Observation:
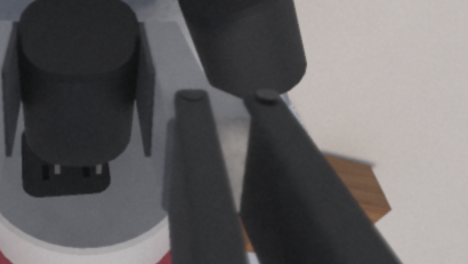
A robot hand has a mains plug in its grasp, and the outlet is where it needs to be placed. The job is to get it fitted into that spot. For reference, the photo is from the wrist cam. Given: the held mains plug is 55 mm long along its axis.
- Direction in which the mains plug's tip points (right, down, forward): [-0.01, 0.66, 0.75]
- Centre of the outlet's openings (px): [64, 156]

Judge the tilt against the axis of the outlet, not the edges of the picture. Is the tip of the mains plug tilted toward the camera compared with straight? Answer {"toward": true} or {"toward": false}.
{"toward": false}

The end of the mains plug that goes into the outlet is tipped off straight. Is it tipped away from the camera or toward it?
away

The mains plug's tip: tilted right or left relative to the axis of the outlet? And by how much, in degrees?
0°

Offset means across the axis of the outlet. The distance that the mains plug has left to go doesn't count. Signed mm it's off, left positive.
-4 mm
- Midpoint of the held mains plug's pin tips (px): [78, 151]
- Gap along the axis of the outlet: 3 mm
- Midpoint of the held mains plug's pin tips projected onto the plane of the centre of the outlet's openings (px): [78, 158]

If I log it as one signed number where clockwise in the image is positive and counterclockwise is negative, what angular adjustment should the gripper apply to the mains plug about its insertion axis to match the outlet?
-5°
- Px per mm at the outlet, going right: 3.1

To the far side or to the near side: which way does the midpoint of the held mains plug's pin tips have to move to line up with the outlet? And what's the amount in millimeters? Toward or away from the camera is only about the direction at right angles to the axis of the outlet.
1 mm to the far side

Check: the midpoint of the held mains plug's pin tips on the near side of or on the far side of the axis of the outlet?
Near side
